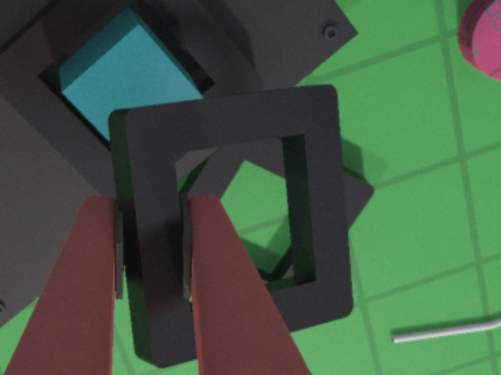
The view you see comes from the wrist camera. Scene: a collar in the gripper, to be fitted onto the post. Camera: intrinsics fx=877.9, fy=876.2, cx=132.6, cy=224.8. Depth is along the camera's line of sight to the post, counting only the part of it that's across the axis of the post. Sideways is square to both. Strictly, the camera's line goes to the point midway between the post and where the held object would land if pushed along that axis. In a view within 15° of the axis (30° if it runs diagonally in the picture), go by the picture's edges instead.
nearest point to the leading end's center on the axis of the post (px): (153, 149)

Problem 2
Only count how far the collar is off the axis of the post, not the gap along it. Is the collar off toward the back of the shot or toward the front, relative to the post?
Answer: Toward the back

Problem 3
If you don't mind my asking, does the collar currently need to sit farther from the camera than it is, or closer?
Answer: closer

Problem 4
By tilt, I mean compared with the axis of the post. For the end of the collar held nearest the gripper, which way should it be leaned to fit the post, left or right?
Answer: left

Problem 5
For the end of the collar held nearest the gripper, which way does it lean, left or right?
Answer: right

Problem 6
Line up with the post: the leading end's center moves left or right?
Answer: left

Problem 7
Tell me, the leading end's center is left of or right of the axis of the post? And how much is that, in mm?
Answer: right, 8.0 mm

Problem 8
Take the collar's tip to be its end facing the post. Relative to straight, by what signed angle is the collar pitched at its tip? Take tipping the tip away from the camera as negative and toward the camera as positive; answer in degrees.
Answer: -10°
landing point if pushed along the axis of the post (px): (197, 156)
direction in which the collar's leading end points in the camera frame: [-0.46, -0.08, 0.88]
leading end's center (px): (227, 217)
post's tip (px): (133, 94)
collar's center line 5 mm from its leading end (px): (241, 219)
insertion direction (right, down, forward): [-0.12, -0.44, 0.89]
